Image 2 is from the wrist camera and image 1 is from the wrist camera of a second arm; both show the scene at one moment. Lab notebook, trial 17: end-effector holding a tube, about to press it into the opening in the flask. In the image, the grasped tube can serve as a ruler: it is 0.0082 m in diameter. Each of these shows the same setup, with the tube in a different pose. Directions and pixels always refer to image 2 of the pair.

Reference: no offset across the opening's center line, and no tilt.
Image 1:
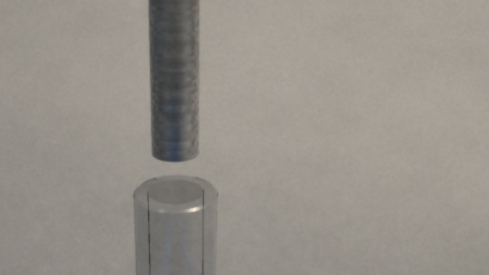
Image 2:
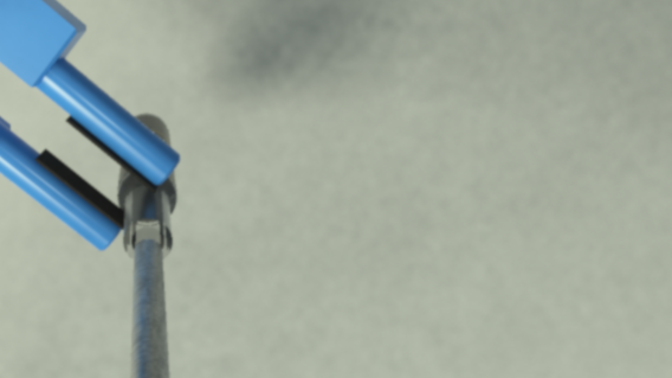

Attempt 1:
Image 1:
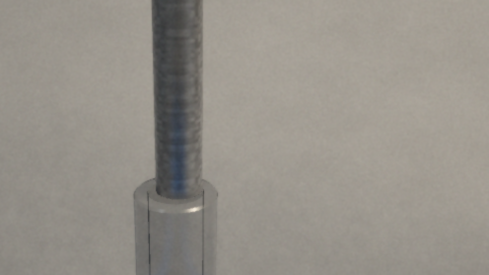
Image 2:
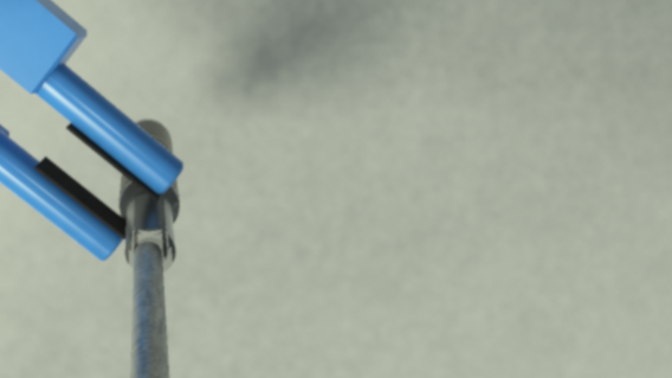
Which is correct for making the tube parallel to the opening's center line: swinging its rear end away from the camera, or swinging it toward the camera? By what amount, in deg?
0°

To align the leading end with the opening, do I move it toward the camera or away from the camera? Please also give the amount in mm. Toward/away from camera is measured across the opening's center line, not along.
0 mm

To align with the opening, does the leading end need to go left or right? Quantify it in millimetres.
Right, 1 mm

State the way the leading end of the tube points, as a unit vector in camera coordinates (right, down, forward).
[-0.06, -0.39, 0.92]
